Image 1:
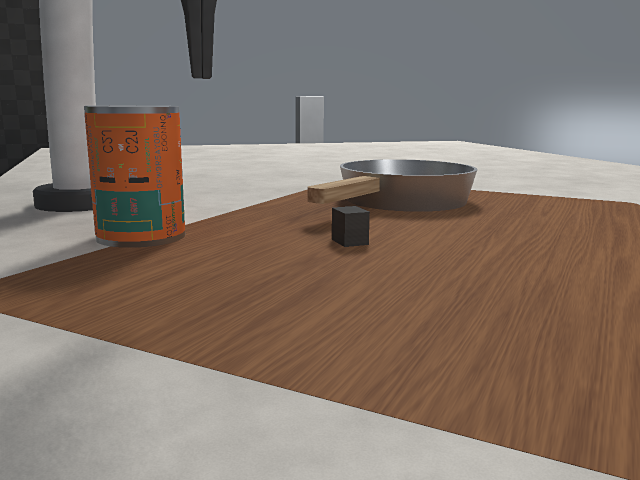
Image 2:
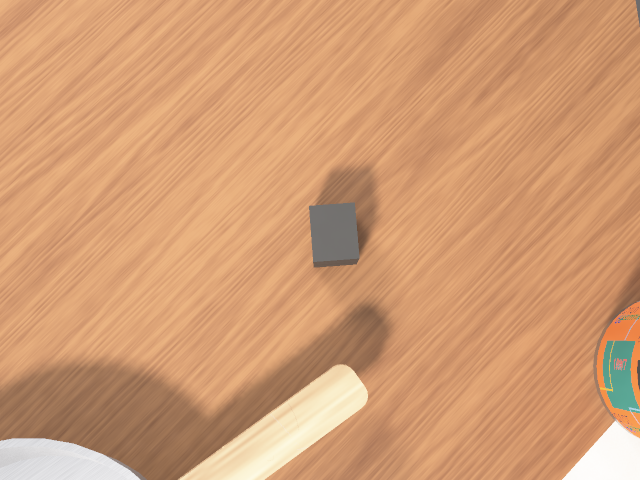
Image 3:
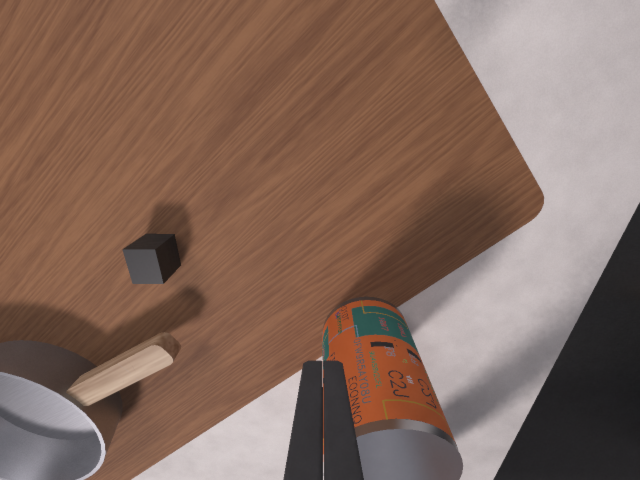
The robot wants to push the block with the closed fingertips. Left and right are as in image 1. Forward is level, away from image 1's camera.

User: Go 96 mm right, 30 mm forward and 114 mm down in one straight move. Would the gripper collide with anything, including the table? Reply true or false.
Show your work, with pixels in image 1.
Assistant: Path of the gripper's tip: (201, 78) to (339, 232)
Height above the table: 130 mm to 16 mm
Nothing is in the way.
Answer: false
